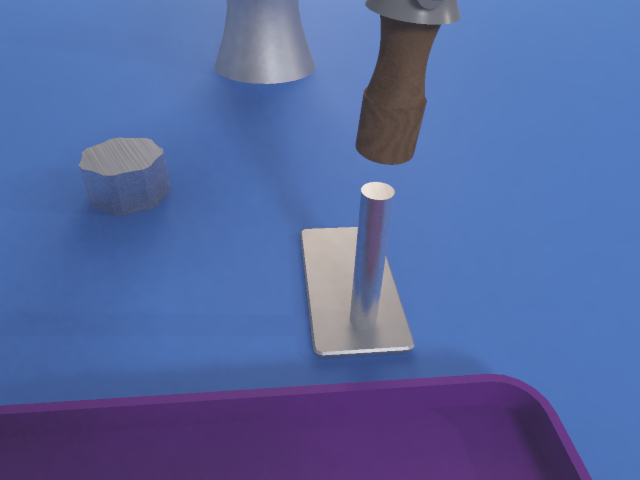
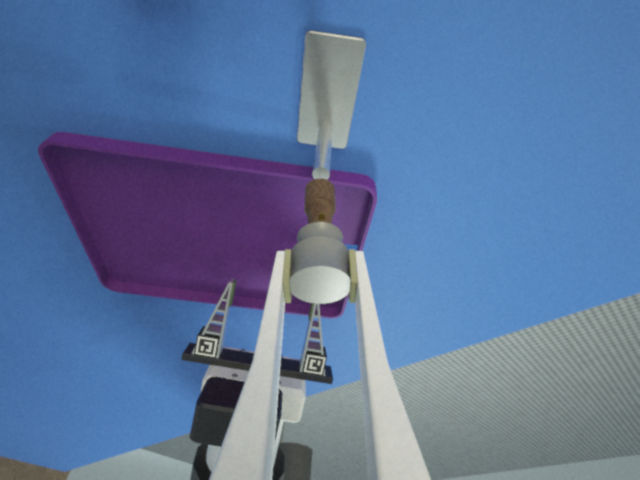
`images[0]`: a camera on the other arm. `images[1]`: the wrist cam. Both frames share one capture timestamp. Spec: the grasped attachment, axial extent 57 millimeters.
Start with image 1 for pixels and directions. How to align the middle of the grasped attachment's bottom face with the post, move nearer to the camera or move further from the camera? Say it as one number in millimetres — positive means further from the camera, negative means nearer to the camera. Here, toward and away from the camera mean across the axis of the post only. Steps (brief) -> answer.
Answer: Image 1: leading end at (384, 149), post at (377, 190)
Image 2: leading end at (319, 189), post at (321, 174)
Let g be the gap along the axis, d the offset away from image 1's camera, and s the offset to the right in image 1
s ≈ 0.4 mm
In image 1 it looks 10.0 mm out along the axis: 0.85 g + 0.53 d = 10.0
In image 2 it looks 7.3 mm out along the axis: 0.57 g - 0.79 d + 0.23 s = 7.3
Solving: g = 12.0 mm, d = -0.4 mm
Final answer: 0.4

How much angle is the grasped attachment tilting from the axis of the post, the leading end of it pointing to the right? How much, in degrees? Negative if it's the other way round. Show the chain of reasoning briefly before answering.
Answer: Leading end at (384, 149)
30 mm back along its center line: (410, 21)
If it were straight, that would be at (399, 19)
The difference has a component of 10.8 px to the right
At about 4.88 px/mm, that's 10.8 / 4.88 = 2.2 mm
Its tail end leans asin(2.2 / 30) = 4° that way, so its leading end points to the left
Final answer: -4

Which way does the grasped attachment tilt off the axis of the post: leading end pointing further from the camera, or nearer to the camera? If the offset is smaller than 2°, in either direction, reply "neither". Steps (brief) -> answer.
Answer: Leading end at (384, 149)
30 mm back along its center line: (410, 21)
If it were straight, that would be at (399, 19)
The difference has a component of 0.7 px nearer to the camera
At about 1.23 px/mm, that's 0.7 / 1.23 = 0.6 mm
Its tail end leans asin(0.6 / 30) = 1° that way, so its leading end points further from the camera
Final answer: neither
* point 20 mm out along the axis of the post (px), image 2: (318, 199)
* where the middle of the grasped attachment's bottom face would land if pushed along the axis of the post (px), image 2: (321, 175)
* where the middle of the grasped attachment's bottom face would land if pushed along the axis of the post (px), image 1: (379, 191)

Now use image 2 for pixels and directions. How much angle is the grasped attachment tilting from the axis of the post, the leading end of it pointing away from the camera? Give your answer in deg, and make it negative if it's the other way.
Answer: -2

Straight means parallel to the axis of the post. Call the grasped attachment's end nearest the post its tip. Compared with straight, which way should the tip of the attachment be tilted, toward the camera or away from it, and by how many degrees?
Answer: Away from the camera, 2°
